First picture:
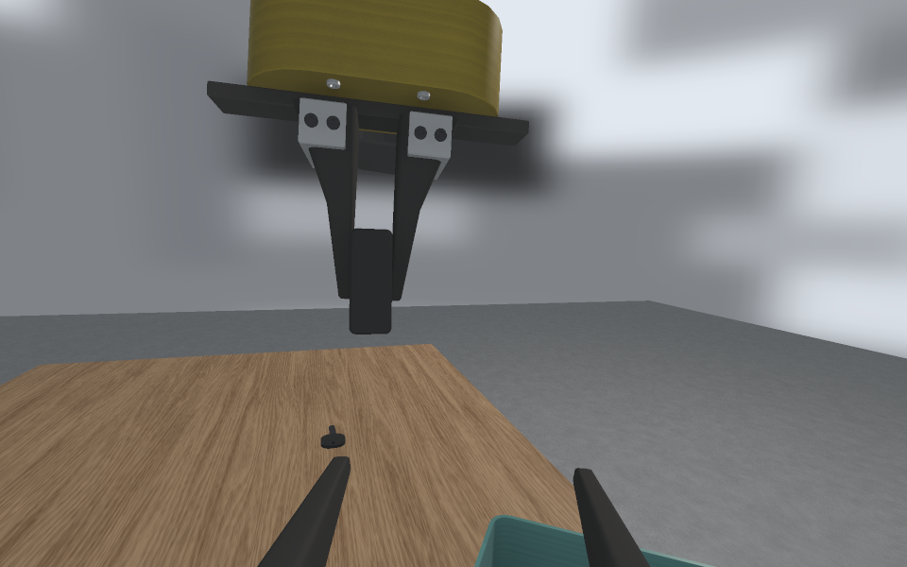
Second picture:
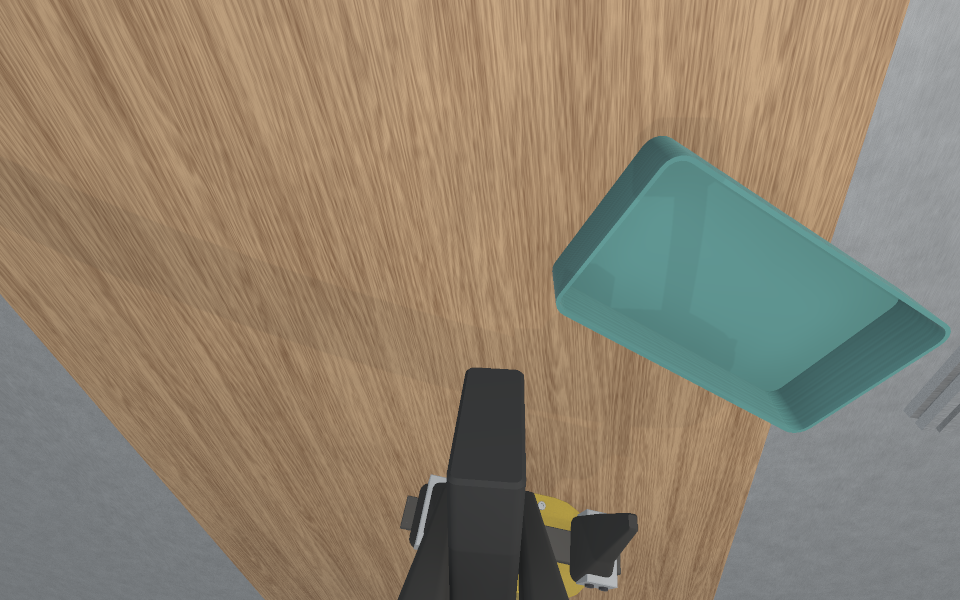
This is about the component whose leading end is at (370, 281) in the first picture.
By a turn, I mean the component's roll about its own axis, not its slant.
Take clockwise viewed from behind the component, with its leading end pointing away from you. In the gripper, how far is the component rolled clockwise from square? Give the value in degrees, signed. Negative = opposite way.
+2

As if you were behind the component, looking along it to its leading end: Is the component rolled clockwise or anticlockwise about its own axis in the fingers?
Clockwise

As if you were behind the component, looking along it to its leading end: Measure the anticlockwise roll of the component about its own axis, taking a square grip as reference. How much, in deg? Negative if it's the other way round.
-2
